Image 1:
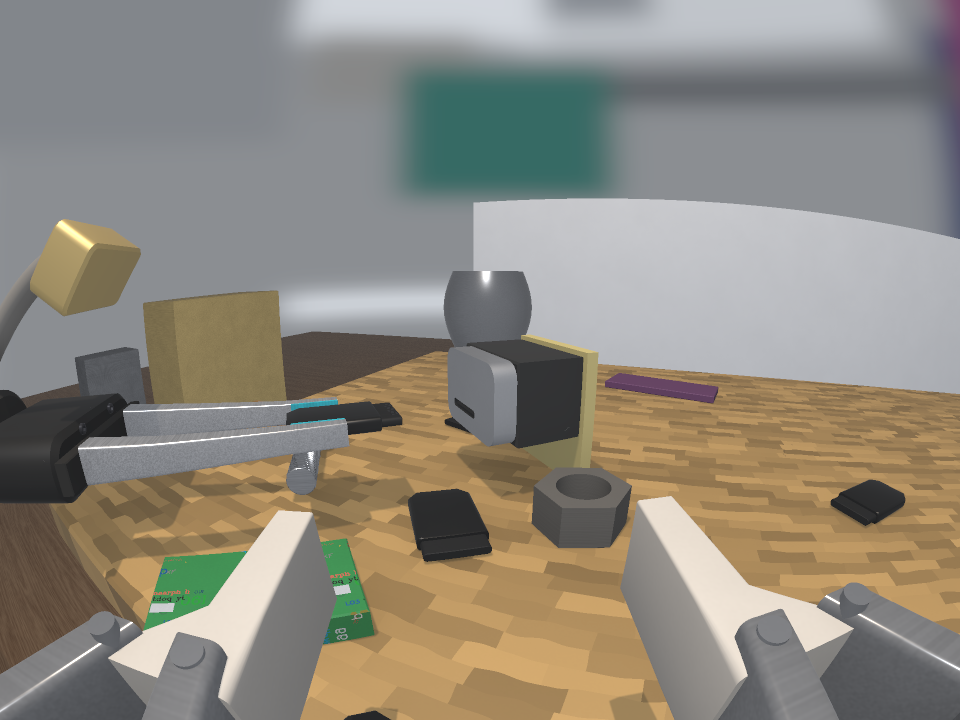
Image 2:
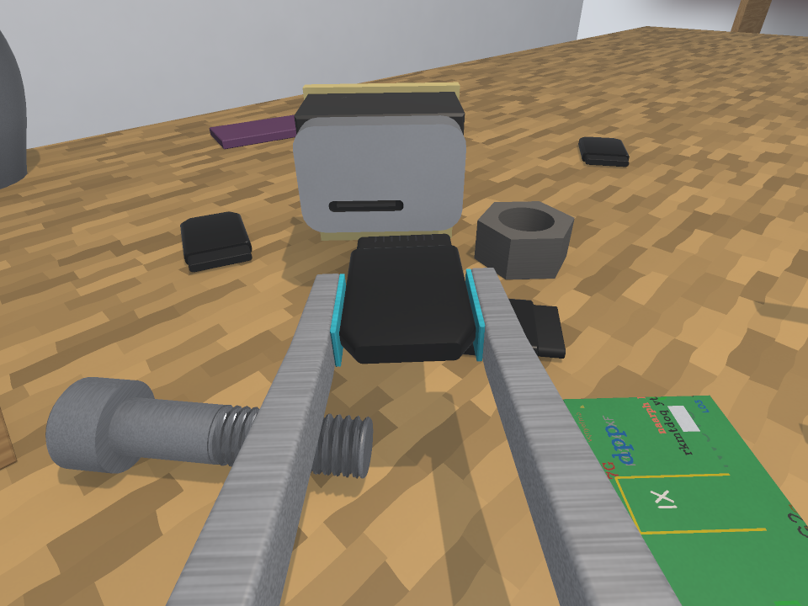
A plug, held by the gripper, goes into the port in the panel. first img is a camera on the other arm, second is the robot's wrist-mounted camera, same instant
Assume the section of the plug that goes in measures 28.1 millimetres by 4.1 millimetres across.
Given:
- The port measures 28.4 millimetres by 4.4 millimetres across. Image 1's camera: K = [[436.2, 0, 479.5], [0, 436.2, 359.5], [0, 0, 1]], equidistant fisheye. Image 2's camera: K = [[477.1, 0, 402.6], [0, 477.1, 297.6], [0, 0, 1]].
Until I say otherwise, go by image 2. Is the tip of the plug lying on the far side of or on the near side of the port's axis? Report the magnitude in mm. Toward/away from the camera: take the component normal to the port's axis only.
7 mm to the near side
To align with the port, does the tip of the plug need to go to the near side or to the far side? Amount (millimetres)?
7 mm to the far side
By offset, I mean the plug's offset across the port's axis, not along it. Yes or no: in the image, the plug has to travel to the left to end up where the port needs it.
Yes
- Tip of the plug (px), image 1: (395, 412)
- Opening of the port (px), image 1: (463, 407)
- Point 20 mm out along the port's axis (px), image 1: (428, 412)
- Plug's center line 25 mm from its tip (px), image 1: (343, 418)
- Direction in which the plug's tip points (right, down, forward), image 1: [0.91, -0.08, 0.40]
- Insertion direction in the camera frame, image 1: [0.91, -0.08, 0.40]
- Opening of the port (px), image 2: (366, 206)
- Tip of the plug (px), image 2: (404, 240)
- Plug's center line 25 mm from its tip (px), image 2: (405, 286)
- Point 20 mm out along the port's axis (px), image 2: (363, 230)
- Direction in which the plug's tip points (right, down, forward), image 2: [-0.02, -0.57, 0.82]
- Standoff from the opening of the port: 40 mm
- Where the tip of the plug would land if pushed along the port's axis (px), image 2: (401, 189)
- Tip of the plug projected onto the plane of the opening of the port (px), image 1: (473, 403)
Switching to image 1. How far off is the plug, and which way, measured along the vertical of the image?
2 mm toward the top
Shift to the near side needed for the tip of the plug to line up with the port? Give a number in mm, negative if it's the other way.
-15
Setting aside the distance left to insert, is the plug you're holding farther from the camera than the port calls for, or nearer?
Nearer
